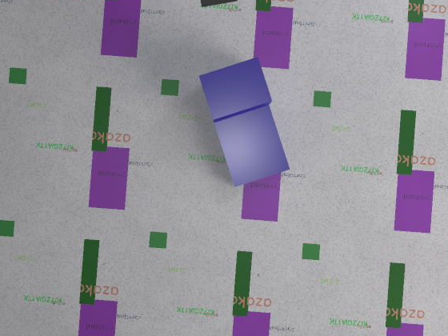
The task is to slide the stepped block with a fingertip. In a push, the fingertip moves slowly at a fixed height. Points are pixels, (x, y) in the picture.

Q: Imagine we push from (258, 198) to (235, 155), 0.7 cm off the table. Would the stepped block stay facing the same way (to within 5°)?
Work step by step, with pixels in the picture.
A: In the picture, it goes mostly up.
The center of mass is at (240, 111).
The push's line passes left of the center of mass.
Pushing up, left of the center of mass, turns it clockwise.
Answer: No.
